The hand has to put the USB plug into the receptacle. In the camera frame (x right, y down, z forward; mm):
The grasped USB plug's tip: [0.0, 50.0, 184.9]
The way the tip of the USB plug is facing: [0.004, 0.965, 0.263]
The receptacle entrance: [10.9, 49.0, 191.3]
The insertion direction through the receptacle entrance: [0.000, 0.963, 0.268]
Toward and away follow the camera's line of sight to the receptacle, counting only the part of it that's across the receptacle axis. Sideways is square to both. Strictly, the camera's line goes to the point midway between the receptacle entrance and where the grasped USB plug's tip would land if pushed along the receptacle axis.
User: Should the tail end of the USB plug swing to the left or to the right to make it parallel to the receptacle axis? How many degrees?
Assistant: 0°
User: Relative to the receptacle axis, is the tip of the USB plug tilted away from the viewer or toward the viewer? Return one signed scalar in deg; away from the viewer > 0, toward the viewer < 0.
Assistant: 0
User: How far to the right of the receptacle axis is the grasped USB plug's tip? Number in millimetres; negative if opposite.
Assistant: -10.7
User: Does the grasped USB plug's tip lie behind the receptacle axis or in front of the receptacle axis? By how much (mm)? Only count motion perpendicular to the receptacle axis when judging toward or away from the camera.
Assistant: 6.8 mm in front
